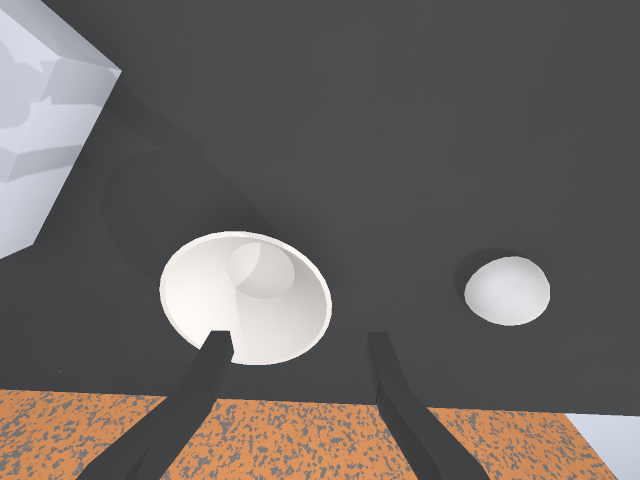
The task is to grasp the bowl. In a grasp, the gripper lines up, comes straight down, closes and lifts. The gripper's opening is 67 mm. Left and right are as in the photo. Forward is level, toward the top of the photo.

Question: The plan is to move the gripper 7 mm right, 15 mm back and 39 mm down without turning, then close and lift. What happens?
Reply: The fingers miss it, and close on air.

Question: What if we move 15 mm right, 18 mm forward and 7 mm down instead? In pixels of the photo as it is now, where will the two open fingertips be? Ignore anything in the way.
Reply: (260, 304) and (397, 304)

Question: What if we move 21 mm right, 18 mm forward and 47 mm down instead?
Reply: (285, 261) and (390, 262)
